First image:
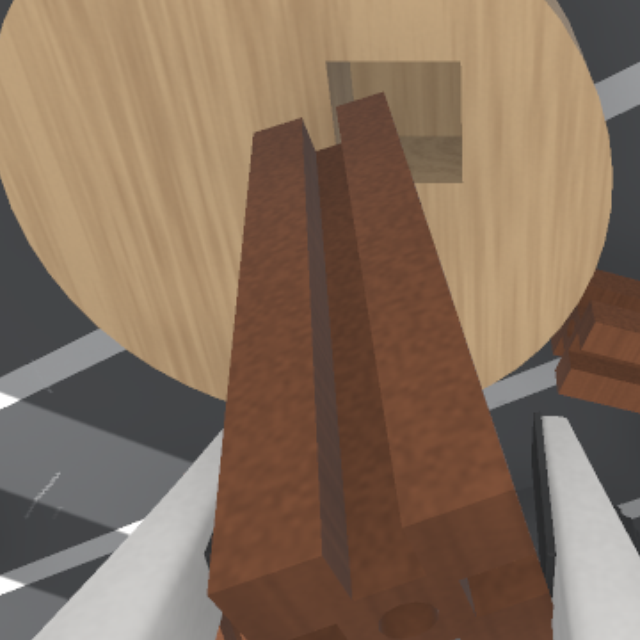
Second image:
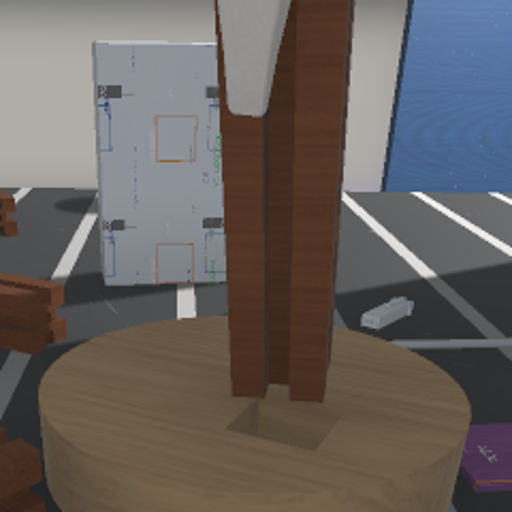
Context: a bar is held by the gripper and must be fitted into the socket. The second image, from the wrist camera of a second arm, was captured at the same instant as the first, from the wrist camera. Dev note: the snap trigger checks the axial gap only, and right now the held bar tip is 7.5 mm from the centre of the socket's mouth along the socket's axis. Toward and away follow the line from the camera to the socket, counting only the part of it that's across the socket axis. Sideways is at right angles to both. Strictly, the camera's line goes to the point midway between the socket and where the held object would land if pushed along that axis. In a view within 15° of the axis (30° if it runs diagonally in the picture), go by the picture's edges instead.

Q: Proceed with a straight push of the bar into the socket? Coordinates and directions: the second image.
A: No. Tilt the bar's tail end 4° to the right and 12° away from the viewer, pivoting on its leading end. Twist it 14° clockwise, as seen from its tail end. Shift the bar 1.6 mm to the right and 9.1 mm toward the viewer. Then push it straight in.

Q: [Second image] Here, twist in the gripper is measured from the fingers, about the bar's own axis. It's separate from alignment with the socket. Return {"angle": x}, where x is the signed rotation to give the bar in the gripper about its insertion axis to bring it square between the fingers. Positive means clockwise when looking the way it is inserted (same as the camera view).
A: {"angle": 14}

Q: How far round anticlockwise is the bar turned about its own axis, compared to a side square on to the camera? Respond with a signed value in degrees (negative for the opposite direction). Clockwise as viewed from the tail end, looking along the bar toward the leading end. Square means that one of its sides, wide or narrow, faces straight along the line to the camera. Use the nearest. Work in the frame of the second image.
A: -7
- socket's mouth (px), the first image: (397, 125)
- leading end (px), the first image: (342, 171)
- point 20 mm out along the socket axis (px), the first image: (383, 182)
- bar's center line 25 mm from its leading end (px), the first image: (354, 254)
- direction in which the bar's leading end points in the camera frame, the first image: [-0.22, -0.55, 0.80]
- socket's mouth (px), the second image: (285, 421)
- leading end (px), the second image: (283, 373)
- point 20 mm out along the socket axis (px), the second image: (293, 334)
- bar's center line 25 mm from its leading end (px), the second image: (284, 271)
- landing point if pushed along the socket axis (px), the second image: (280, 403)
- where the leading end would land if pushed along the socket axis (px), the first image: (349, 150)
